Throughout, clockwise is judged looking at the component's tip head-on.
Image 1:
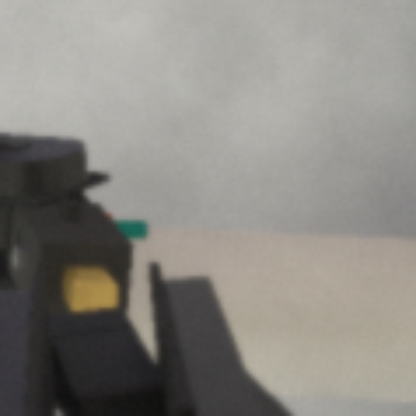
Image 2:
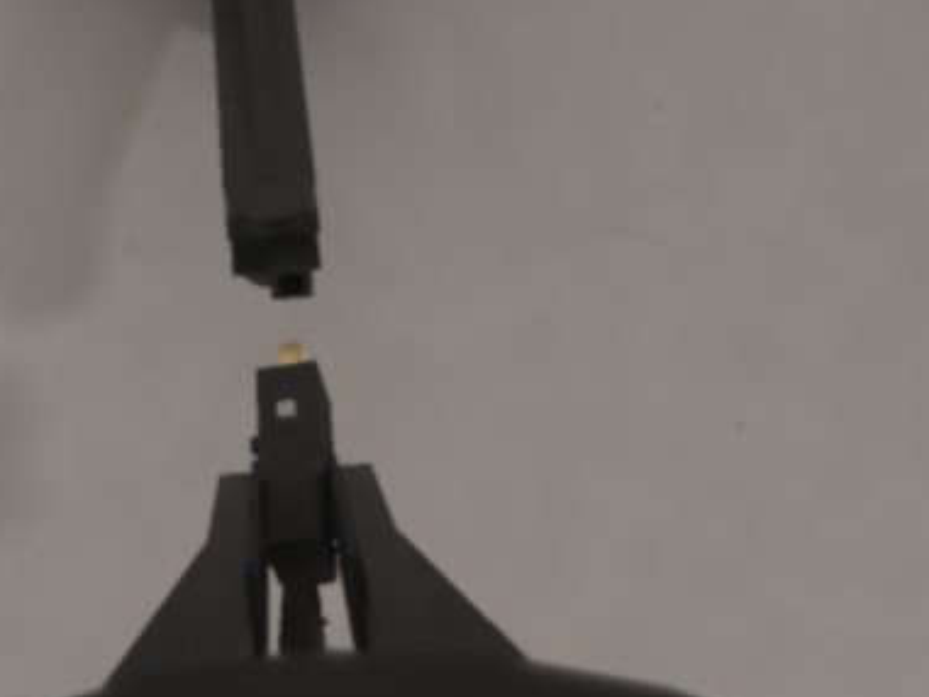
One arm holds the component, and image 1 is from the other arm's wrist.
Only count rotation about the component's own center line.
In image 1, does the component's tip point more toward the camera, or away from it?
toward
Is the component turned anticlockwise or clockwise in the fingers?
clockwise
